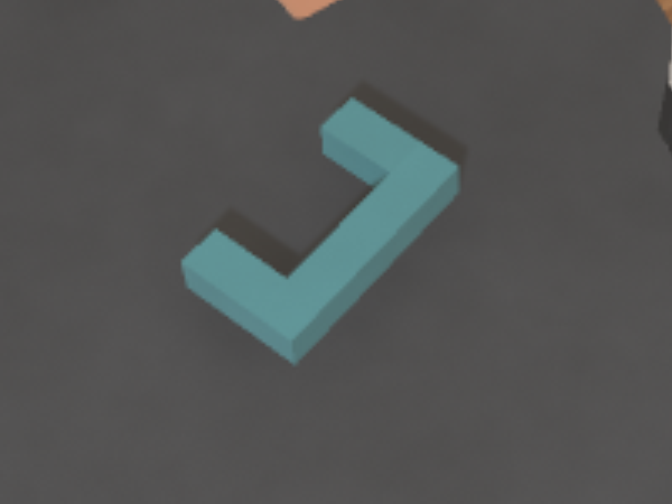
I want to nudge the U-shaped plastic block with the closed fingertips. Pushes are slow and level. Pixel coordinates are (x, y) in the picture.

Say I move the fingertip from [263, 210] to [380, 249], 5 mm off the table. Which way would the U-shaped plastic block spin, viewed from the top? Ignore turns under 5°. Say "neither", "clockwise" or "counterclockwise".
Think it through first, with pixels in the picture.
In the picture, it goes mostly right.
The center of mass is at [337, 234]. Projected to the push's height, it's at [337, 239].
The push's line passes through the center of mass.
Pushing right, through the center of mass, slides it with almost no turn.
Answer: neither
